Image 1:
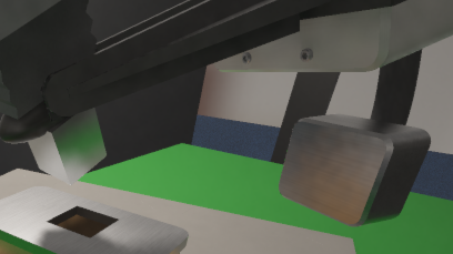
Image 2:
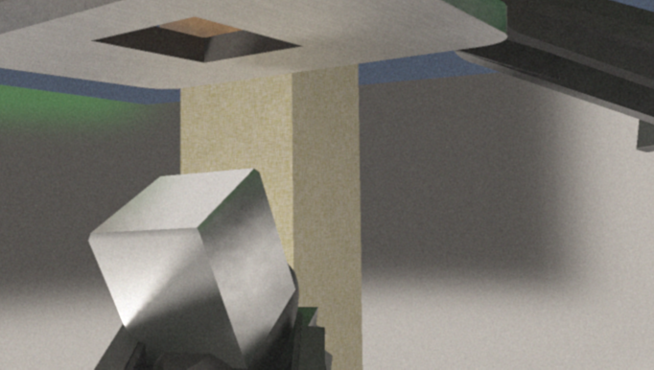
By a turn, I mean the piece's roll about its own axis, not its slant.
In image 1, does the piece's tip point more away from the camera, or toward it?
Away
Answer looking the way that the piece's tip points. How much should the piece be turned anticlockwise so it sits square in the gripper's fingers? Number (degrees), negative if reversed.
-19
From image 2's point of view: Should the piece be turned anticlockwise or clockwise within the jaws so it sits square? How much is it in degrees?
19 degrees anticlockwise
